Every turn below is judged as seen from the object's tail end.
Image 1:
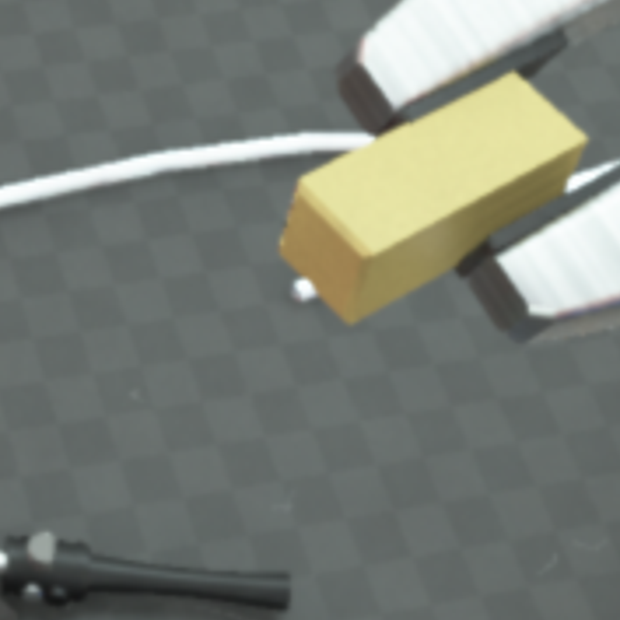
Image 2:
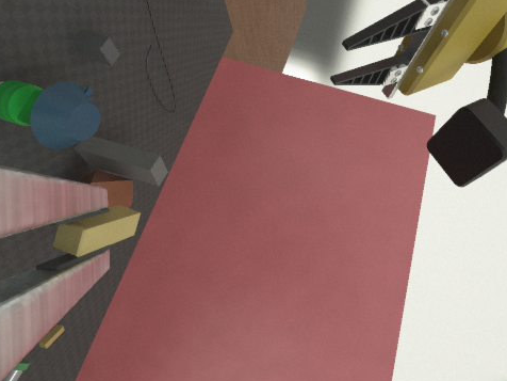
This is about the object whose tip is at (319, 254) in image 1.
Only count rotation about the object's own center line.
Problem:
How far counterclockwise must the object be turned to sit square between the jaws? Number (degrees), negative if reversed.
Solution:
+19
